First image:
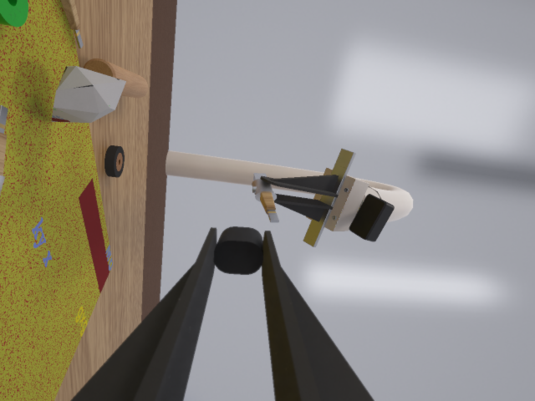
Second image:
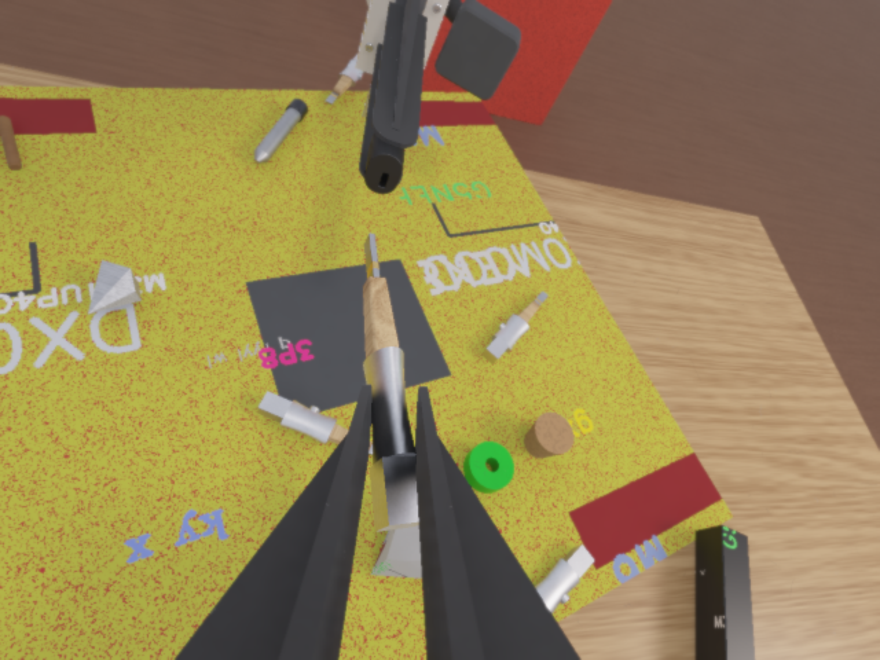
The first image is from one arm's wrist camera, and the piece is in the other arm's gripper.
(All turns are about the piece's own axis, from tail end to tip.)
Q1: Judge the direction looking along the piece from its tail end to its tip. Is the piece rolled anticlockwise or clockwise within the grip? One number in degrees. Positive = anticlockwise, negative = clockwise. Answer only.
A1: -18
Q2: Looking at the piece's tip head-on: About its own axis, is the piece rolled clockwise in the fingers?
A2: No
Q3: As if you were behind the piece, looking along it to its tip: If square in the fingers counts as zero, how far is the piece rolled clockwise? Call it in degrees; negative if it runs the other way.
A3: 18
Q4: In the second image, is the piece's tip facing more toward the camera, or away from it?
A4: Away
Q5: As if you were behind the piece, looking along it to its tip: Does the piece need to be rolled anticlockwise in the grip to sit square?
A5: Yes
